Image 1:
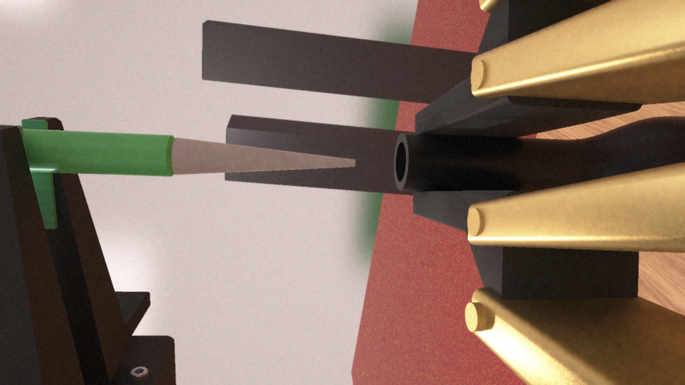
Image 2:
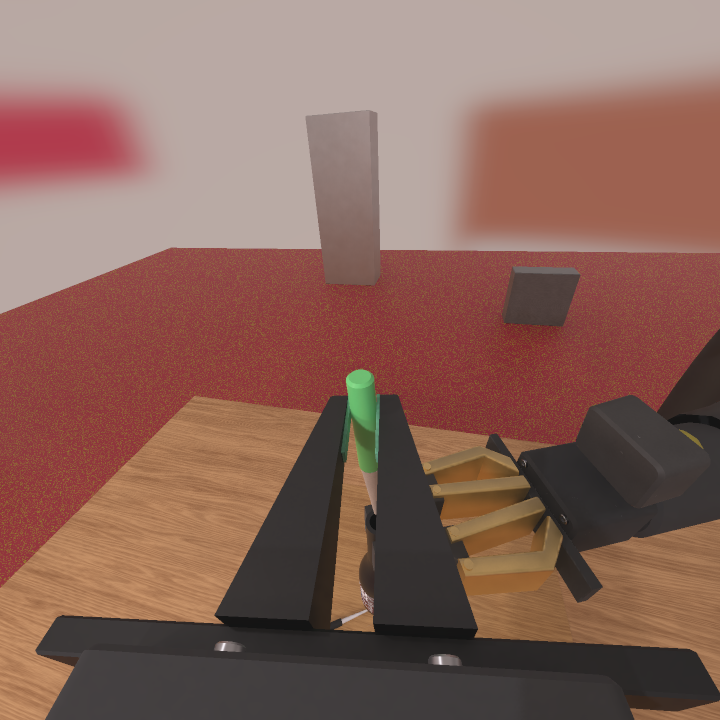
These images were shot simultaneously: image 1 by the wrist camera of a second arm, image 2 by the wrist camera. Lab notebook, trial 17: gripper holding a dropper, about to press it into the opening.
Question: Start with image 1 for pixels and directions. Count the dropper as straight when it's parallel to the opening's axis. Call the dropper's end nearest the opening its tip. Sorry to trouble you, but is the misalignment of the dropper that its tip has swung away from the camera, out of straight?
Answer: No
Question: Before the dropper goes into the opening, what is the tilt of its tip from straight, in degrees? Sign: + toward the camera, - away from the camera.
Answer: +2°
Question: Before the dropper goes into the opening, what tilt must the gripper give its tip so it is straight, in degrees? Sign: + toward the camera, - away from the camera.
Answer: -2°
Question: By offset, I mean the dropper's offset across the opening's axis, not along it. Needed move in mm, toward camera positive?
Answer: 1.3 mm
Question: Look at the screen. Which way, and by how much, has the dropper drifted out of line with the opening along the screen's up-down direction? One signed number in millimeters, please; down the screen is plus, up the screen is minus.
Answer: +0.6 mm
